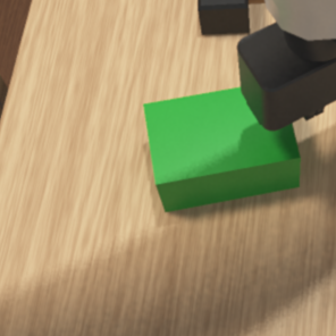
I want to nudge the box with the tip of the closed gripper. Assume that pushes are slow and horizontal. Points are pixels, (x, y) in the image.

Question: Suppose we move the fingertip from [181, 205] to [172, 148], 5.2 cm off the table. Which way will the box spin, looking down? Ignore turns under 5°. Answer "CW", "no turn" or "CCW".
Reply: CW
